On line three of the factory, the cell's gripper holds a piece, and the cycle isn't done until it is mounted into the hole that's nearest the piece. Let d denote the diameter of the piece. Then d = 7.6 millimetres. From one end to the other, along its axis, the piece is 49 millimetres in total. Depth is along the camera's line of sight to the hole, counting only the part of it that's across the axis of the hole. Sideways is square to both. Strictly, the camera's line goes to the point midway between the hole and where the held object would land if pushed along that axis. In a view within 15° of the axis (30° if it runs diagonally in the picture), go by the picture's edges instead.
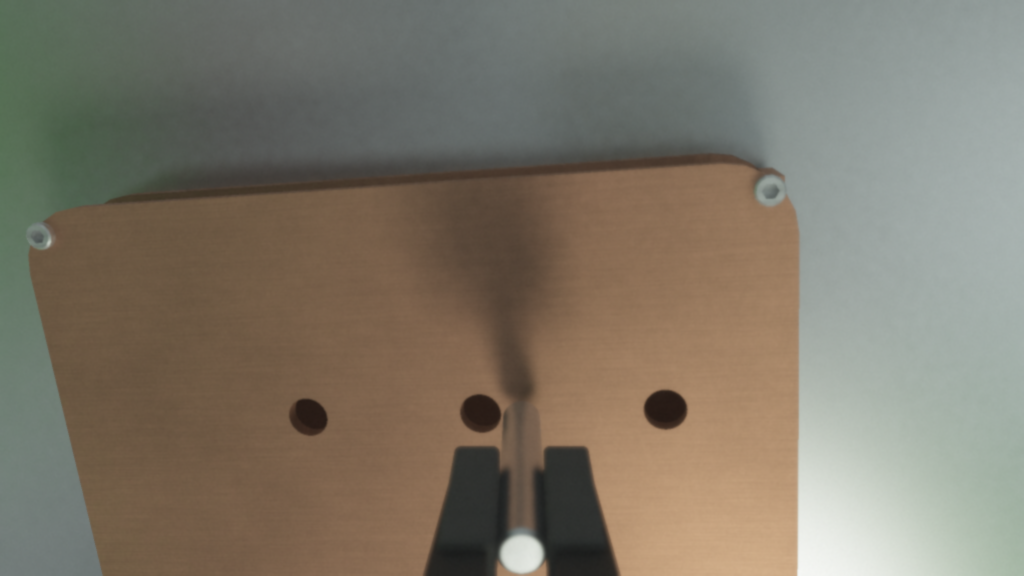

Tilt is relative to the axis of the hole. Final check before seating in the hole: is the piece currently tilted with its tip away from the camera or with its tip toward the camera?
It is tilted with its tip 3° away from the camera.
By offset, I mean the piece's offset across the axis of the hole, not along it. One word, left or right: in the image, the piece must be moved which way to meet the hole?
left
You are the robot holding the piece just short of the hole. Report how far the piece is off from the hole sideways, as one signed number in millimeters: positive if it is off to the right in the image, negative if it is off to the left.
+8.2 mm
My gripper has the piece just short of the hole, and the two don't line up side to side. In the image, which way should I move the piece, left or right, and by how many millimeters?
Left, 8.2 mm
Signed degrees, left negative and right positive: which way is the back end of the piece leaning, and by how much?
+7°
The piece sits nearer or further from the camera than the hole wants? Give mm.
Nearer, 4.9 mm.
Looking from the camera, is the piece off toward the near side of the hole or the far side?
Near side
